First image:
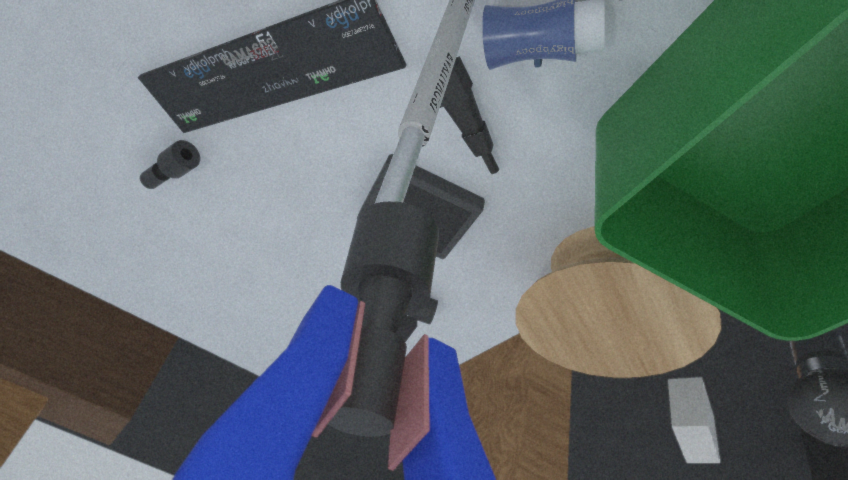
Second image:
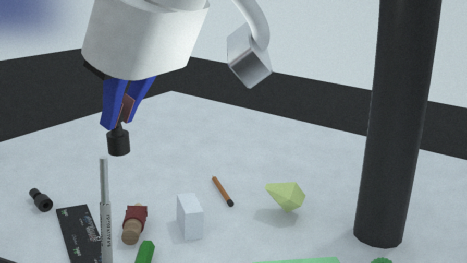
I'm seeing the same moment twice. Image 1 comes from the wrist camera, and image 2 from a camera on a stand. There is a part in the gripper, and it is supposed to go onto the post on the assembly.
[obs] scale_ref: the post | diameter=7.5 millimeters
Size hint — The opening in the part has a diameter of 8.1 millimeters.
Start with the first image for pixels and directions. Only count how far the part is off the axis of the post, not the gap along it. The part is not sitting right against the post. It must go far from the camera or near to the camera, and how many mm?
Far from the camera, by 18.1 mm.
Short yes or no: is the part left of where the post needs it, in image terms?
No
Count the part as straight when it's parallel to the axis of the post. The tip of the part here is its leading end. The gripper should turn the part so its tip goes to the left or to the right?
So the tip goes to the right.
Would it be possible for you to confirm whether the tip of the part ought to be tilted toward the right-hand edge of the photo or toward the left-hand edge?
It ought to be tilted toward the right-hand edge.
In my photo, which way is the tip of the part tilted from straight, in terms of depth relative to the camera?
Toward the camera
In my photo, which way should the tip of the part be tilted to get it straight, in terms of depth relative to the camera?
Away from the camera
